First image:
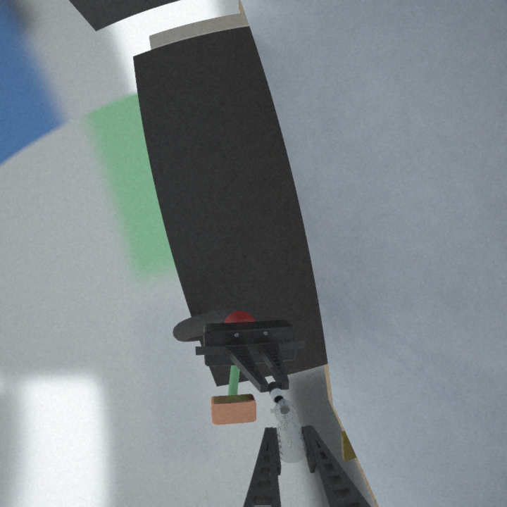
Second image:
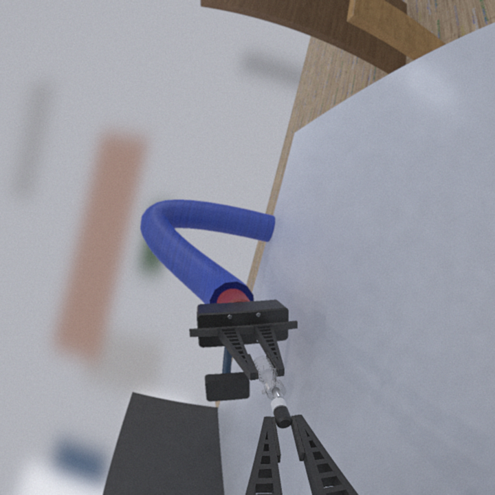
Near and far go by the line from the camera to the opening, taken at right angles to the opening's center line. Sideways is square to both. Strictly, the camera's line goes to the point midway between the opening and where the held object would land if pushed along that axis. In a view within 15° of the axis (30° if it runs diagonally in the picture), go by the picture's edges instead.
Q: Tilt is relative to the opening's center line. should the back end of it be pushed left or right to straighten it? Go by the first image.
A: right
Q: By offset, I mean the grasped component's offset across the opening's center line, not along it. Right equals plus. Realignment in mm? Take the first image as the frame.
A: -2 mm
